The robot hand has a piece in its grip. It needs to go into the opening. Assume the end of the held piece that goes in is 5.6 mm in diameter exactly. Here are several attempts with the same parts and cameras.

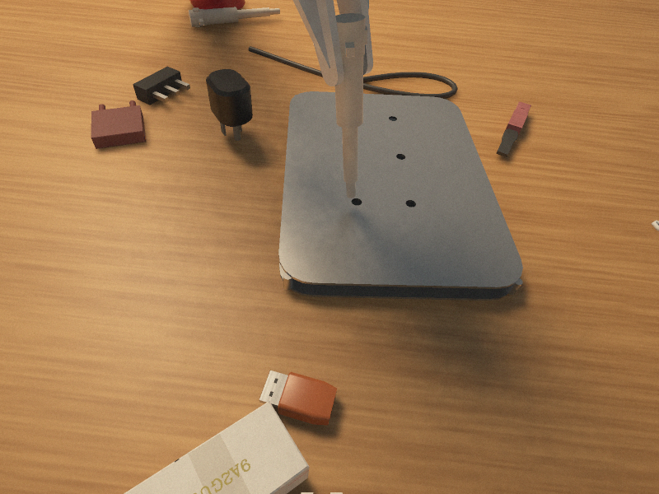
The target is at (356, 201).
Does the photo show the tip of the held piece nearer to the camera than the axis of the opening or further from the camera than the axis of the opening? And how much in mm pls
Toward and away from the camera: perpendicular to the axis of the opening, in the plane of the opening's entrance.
4.6 mm nearer
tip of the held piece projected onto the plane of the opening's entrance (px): (349, 206)

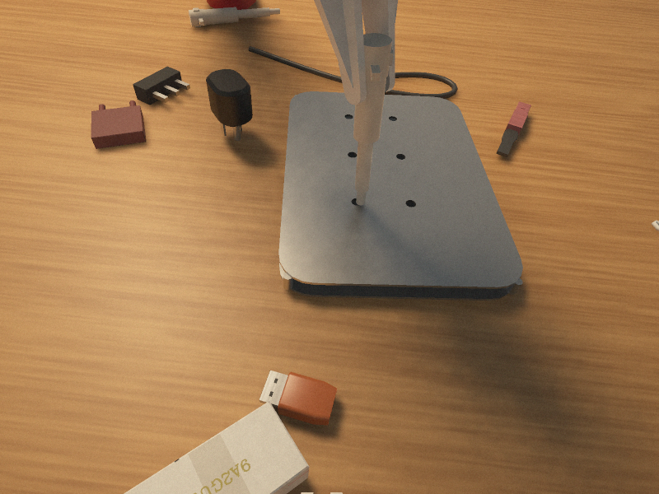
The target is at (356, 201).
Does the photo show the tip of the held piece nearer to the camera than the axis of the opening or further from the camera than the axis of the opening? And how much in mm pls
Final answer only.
1.9 mm nearer
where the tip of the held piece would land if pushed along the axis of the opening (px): (360, 204)

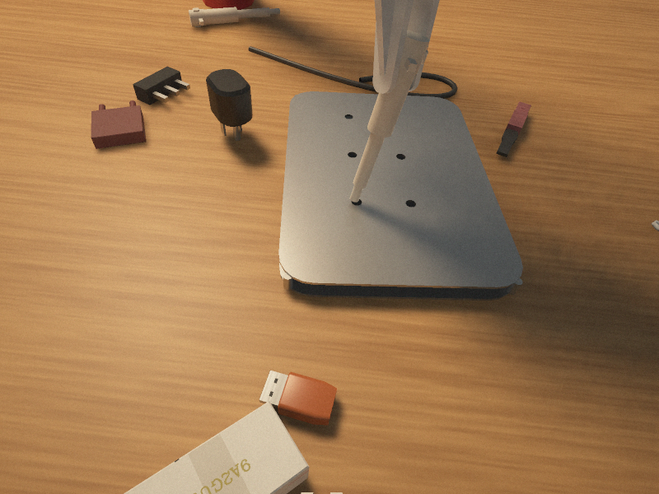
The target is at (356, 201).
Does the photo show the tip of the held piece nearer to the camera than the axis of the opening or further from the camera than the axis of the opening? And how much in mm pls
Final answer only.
0.6 mm nearer
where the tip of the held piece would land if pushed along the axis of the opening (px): (353, 202)

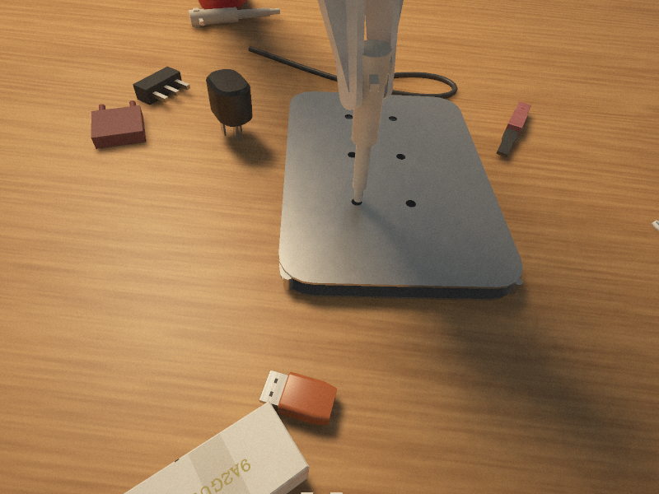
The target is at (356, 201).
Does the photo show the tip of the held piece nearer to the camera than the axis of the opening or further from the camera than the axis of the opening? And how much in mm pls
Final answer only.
1.5 mm further
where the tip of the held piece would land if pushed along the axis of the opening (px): (357, 200)

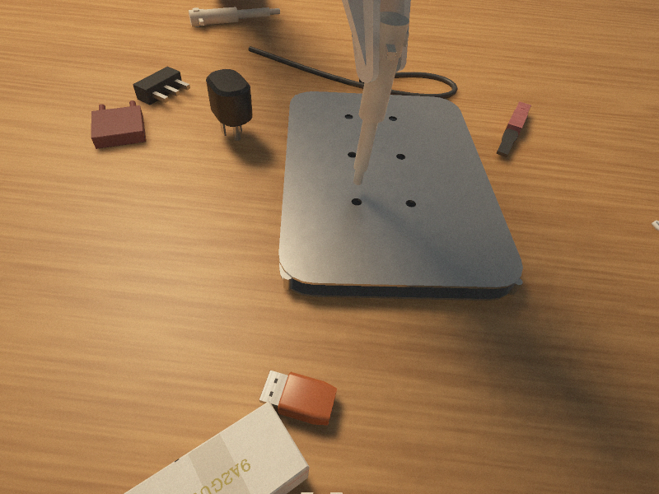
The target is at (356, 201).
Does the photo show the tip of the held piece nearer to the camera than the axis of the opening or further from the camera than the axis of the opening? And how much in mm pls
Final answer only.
9.0 mm further
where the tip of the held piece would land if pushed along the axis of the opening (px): (356, 191)

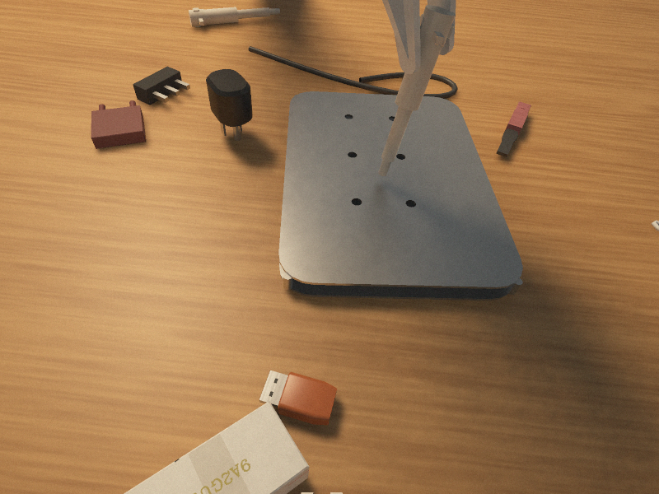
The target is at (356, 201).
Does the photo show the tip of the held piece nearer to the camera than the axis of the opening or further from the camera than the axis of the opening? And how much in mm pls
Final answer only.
23.2 mm further
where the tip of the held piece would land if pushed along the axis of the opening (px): (380, 180)

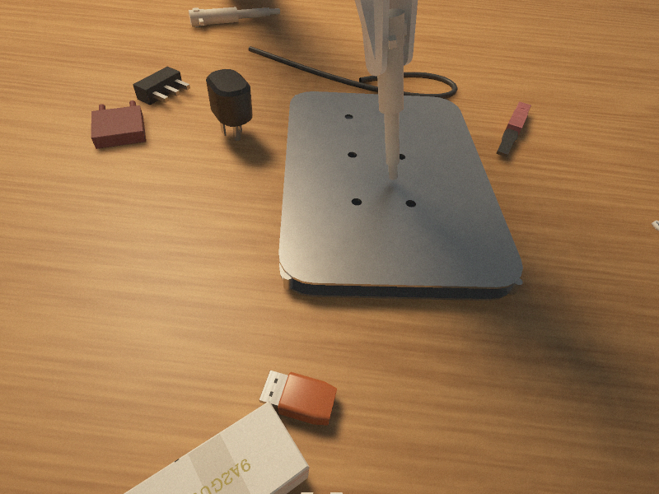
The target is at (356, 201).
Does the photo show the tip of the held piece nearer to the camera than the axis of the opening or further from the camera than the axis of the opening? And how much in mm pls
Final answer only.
23.7 mm further
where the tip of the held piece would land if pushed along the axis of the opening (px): (392, 182)
